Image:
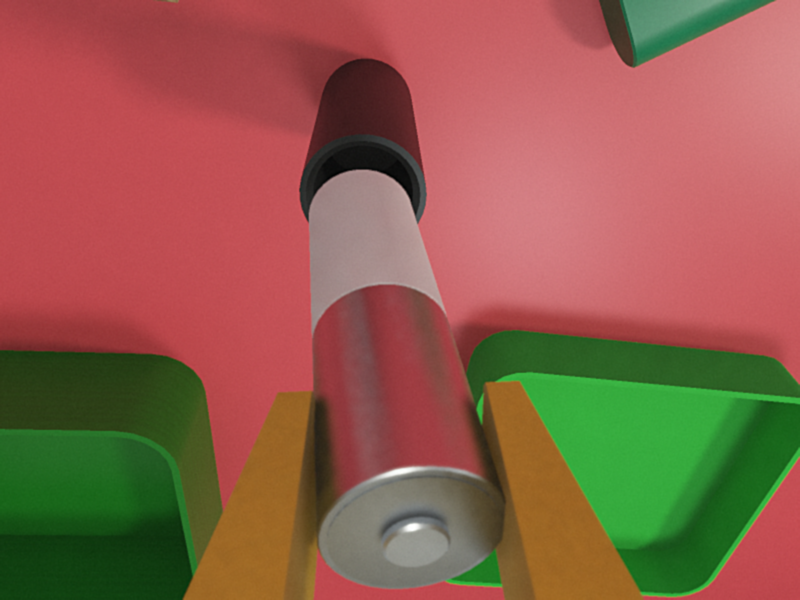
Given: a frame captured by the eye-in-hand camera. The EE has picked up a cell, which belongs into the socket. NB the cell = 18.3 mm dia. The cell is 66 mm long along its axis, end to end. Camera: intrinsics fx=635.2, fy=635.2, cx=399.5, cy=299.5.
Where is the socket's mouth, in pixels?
[363, 196]

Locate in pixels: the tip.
[360, 217]

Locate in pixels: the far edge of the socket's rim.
[361, 240]

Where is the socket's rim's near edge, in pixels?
[365, 148]

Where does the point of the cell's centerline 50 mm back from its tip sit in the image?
[395, 420]

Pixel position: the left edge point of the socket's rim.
[312, 193]

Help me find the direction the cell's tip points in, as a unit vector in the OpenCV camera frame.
[-0.13, -0.57, 0.81]

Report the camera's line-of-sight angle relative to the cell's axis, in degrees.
27°

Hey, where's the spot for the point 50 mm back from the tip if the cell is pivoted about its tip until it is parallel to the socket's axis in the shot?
[352, 415]

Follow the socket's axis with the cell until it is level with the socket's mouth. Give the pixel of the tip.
[362, 172]

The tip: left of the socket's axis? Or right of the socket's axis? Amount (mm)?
Left, 0.3 mm

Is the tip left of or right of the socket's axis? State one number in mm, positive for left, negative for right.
0.3

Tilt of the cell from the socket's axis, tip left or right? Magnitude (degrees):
Left, 6°

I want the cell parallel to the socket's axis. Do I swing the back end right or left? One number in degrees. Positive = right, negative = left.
-6

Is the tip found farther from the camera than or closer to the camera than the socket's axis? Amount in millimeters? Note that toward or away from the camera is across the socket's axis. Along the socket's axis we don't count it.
Closer, 5.4 mm

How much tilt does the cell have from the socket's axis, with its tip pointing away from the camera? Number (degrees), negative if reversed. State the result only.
-1

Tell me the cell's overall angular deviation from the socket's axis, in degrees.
6°
